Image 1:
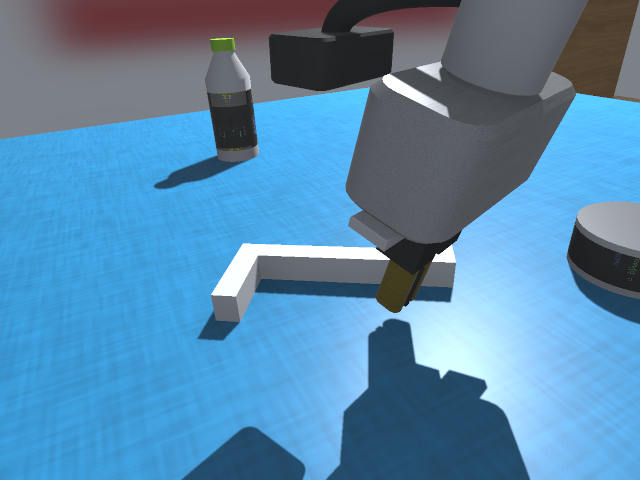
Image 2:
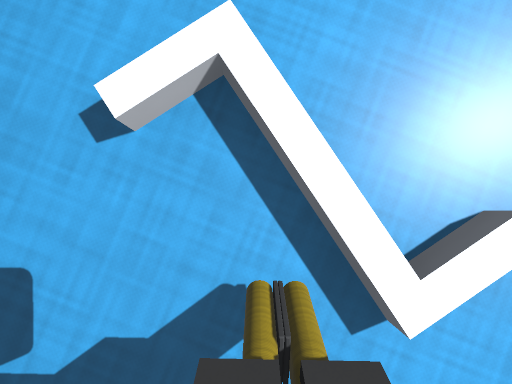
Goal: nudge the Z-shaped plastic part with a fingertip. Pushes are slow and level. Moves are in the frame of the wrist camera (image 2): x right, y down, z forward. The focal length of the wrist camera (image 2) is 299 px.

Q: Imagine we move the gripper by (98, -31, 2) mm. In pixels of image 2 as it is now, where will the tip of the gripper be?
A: (504, 227)

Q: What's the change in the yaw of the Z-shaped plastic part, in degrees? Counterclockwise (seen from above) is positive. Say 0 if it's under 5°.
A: 32
